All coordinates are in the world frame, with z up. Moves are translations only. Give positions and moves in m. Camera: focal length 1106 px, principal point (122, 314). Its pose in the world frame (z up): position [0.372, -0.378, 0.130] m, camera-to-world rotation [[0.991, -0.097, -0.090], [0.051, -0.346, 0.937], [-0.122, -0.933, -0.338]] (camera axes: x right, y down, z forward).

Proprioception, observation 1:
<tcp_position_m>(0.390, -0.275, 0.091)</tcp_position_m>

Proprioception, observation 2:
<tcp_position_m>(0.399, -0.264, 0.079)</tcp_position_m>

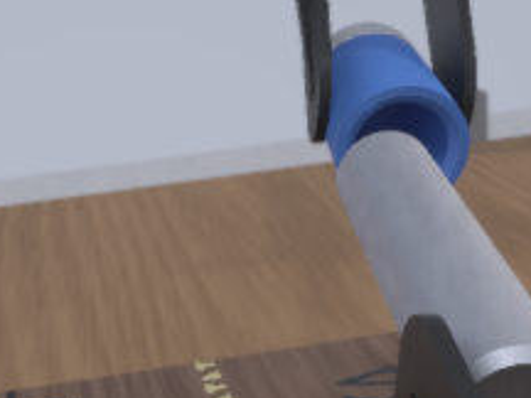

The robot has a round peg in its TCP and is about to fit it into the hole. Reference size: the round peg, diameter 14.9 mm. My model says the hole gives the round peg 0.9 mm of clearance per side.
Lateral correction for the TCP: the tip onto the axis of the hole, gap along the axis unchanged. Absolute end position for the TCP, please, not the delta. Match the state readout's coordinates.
(0.406, -0.263, 0.074)
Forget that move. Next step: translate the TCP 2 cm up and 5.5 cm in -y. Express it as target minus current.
(0.000, -0.055, 0.020)
